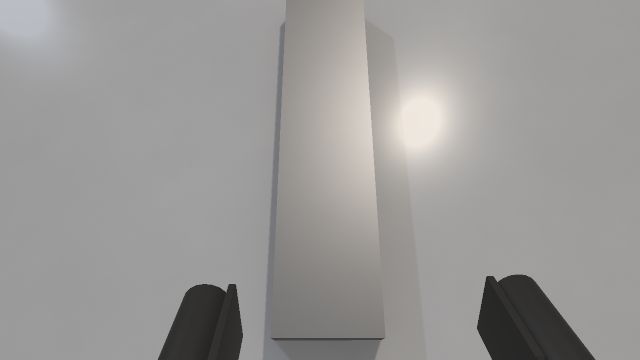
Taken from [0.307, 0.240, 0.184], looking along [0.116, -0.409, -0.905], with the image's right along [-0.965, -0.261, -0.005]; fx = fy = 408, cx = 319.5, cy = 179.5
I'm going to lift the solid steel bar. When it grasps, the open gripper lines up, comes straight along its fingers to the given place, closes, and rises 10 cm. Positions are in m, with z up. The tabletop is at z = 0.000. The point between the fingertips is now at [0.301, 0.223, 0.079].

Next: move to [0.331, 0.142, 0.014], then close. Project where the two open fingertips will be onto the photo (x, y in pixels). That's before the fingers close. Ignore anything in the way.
[263, 141] and [387, 137]

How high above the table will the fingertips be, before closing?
0.014 m

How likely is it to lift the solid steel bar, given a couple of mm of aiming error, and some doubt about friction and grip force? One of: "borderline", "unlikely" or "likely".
likely

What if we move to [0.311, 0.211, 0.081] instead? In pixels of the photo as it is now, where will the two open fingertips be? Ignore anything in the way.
[221, 250] and [453, 243]

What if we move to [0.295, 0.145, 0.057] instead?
[339, 111] and [498, 106]

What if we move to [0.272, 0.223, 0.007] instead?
[341, 354] and [491, 349]

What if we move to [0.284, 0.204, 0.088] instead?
[329, 243] and [576, 236]

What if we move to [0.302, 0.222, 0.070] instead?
[246, 308] and [467, 301]
